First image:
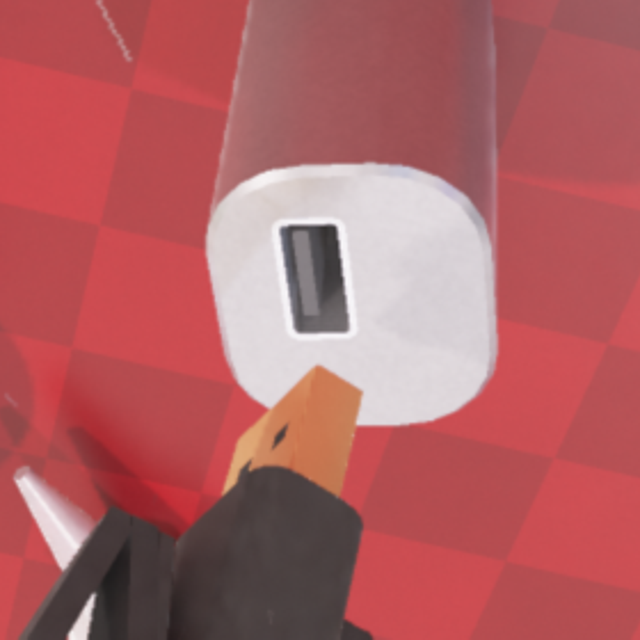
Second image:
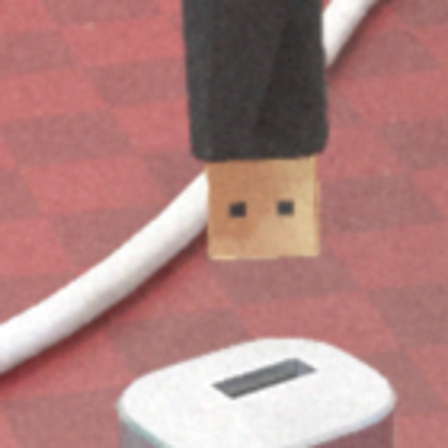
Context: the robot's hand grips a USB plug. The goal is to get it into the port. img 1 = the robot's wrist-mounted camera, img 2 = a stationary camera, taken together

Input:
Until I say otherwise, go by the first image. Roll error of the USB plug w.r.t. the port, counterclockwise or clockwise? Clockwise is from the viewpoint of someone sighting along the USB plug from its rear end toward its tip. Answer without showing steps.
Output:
Clockwise
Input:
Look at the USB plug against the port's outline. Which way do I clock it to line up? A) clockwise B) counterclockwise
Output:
B
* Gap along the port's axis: 15.9 mm
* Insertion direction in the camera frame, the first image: [0.09, -0.59, 0.80]
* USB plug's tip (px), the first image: (300,415)
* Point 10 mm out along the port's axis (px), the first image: (306,362)
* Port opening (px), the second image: (264,378)
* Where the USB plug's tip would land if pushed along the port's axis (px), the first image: (315,279)
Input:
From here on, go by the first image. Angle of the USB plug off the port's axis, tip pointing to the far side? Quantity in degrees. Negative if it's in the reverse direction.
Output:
-1
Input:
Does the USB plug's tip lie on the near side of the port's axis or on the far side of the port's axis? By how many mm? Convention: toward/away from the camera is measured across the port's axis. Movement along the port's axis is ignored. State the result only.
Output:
0.0 mm
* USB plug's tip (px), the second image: (265,251)
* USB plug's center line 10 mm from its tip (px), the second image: (260,165)
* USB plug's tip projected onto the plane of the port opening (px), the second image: (264,378)
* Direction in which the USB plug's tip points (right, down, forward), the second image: [0.10, 0.90, 0.43]
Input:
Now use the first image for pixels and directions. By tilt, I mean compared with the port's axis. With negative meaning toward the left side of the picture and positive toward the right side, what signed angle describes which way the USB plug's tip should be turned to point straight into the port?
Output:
-6°
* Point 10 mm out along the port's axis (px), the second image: (265,299)
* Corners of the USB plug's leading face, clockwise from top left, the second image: (213,246), (320,242), (318,256), (210,260)
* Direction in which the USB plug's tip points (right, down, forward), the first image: [0.20, -0.58, 0.79]
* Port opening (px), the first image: (315,279)
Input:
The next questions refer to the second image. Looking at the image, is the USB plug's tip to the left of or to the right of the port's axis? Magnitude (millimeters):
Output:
0.0 mm
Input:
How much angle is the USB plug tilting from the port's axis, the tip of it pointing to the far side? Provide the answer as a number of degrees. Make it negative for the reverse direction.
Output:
-5
